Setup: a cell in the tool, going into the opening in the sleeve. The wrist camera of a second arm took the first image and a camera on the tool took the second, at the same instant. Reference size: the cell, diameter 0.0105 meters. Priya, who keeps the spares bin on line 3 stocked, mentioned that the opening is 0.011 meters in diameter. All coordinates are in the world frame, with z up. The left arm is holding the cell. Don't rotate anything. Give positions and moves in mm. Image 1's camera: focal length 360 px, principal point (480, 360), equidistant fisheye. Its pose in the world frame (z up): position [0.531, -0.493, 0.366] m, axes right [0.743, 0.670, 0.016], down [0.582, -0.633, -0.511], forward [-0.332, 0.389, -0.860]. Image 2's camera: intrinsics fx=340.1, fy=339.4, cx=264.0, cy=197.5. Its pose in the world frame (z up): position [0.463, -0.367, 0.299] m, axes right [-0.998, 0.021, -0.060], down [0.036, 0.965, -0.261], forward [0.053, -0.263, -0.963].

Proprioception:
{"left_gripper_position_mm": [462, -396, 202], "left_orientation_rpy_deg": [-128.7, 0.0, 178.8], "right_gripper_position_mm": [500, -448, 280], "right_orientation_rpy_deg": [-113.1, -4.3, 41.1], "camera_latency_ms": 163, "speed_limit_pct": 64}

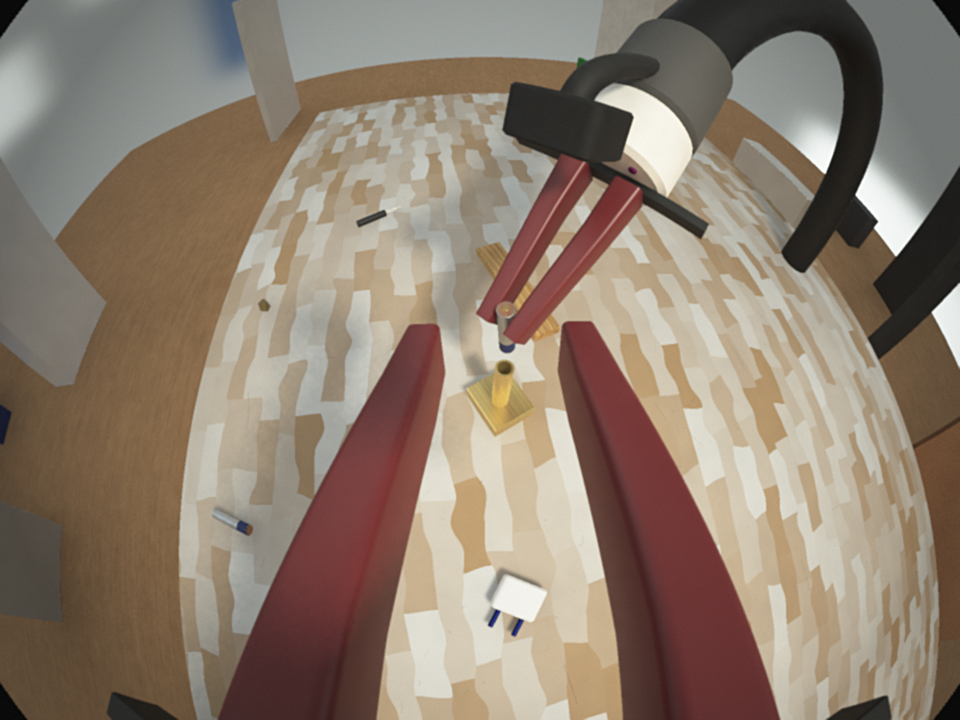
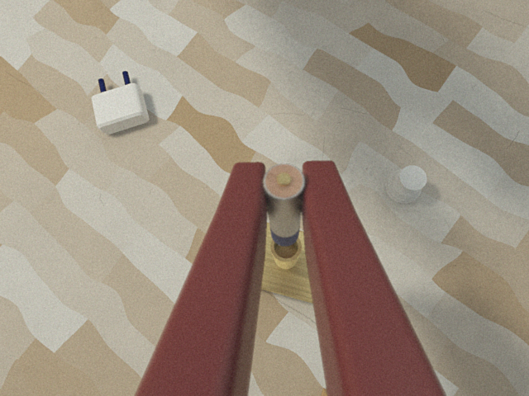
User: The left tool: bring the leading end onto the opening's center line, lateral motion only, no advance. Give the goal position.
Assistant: [462, -395, 202]
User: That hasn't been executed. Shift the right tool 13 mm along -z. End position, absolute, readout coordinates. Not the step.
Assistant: [500, -448, 267]
